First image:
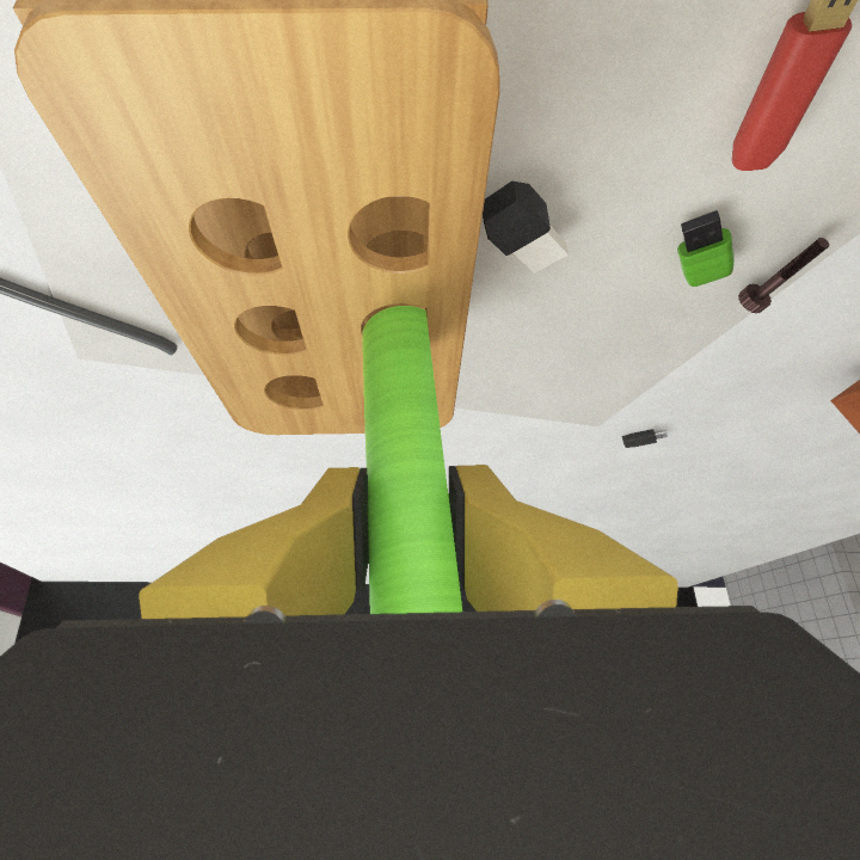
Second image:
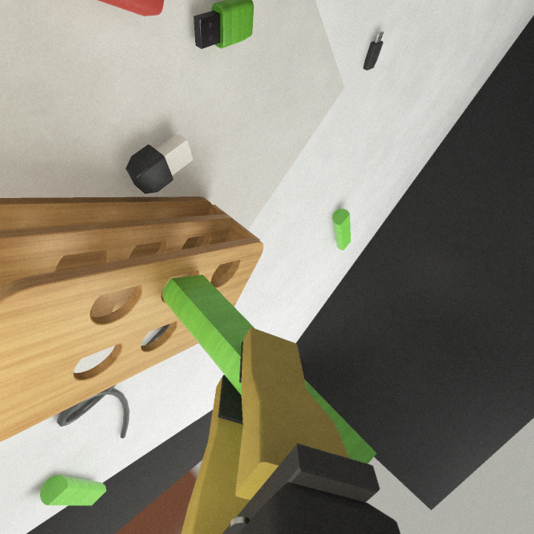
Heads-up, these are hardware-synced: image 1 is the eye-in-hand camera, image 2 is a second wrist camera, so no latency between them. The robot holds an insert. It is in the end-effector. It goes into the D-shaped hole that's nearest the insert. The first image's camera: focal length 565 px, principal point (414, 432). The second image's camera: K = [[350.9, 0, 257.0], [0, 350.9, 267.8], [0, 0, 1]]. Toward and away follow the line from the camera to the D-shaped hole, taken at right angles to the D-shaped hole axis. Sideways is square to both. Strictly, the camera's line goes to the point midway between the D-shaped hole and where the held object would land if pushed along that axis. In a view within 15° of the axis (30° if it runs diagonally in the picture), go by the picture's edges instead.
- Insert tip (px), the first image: (402, 336)
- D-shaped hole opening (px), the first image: (402, 330)
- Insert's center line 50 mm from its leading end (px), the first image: (415, 482)
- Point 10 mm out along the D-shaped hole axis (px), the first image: (402, 358)
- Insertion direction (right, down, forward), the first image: [-0.02, -0.90, 0.43]
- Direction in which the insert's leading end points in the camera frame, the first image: [-0.07, -0.82, 0.57]
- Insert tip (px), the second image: (183, 287)
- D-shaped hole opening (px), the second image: (181, 284)
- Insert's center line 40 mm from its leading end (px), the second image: (231, 339)
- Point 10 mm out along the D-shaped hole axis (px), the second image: (193, 296)
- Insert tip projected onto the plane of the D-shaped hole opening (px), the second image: (181, 284)
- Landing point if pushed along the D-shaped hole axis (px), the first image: (402, 330)

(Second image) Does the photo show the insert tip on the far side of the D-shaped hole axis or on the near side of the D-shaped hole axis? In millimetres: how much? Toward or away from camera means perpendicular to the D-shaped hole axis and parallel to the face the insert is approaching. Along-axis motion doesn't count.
0 mm

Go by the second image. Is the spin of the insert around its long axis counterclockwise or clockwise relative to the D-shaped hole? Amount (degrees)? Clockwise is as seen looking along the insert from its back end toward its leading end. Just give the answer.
0 degrees

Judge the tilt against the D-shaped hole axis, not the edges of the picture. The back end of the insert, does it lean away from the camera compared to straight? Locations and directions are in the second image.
No

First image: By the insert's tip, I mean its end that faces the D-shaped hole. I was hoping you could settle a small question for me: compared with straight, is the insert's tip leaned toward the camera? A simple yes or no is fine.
No

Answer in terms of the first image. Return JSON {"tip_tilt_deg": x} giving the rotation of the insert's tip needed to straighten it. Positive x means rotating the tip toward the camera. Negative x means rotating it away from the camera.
{"tip_tilt_deg": 9}

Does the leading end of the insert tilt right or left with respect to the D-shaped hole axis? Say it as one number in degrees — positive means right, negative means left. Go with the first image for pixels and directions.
-3
